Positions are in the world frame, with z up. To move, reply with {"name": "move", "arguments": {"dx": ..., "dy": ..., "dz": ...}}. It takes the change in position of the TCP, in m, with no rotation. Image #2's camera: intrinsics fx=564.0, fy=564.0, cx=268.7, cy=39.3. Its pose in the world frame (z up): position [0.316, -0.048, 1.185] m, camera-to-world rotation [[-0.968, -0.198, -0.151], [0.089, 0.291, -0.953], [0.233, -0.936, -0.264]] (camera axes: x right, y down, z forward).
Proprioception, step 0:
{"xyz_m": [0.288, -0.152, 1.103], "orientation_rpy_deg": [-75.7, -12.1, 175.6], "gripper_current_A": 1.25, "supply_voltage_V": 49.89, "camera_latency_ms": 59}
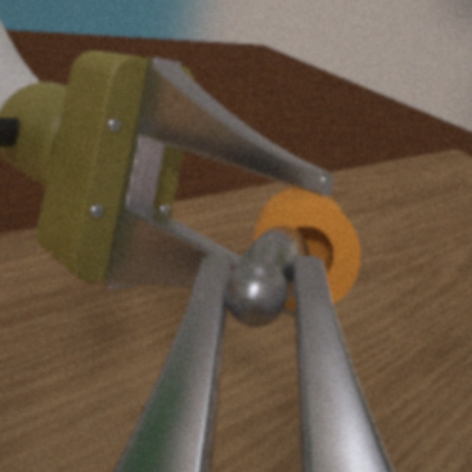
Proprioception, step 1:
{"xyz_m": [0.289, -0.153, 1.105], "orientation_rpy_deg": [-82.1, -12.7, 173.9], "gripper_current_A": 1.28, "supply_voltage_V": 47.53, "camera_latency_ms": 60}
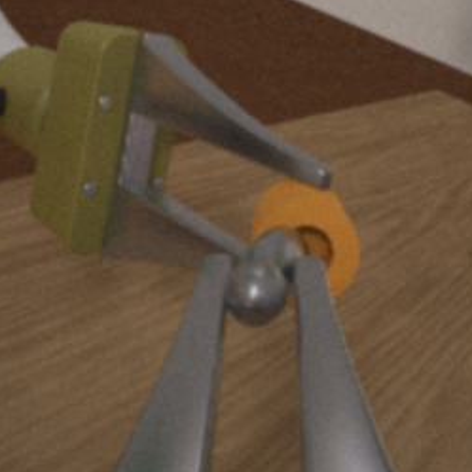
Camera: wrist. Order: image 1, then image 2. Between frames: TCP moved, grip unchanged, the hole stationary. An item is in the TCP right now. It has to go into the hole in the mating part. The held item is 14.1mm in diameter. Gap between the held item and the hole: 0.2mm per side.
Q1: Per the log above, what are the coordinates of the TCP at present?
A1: [0.289, -0.153, 1.105]
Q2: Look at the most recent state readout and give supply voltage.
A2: 47.53 V
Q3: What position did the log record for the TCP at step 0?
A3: [0.288, -0.152, 1.103]
